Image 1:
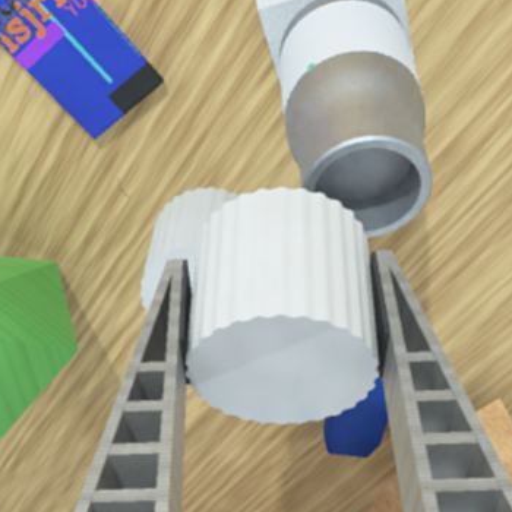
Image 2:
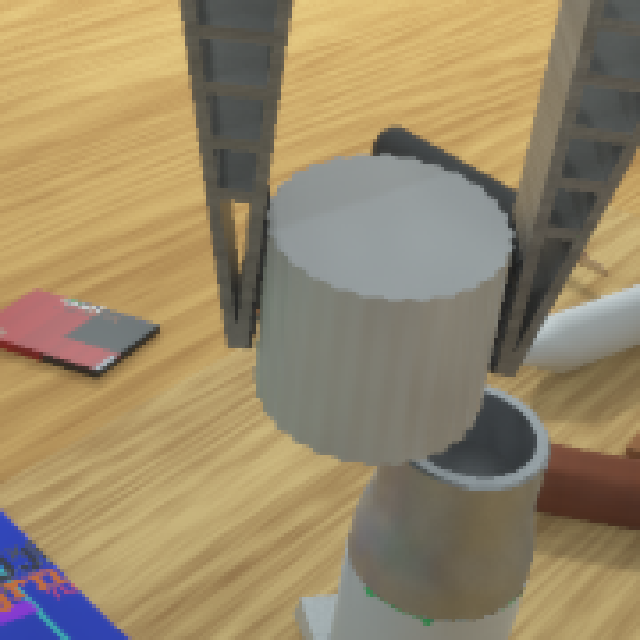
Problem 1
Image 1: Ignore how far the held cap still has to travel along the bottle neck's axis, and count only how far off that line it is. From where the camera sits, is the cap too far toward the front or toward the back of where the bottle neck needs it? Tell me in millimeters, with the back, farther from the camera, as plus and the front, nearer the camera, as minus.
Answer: +2.2 mm
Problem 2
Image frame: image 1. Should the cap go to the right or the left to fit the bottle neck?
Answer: It should go to the right.
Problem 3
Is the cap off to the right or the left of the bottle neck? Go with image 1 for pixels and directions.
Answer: It's off to the left.
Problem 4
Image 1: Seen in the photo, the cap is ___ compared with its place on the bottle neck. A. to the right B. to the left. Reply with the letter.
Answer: B
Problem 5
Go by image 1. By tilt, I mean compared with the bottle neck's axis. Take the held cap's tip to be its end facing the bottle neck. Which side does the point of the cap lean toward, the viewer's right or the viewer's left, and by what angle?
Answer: The viewer's right, 3°
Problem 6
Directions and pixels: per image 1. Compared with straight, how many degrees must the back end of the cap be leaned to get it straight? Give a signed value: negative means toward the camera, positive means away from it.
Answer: -3°
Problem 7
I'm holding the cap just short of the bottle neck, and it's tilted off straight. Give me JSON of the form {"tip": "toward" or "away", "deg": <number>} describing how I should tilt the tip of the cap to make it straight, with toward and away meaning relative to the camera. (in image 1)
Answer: {"tip": "away", "deg": 3}
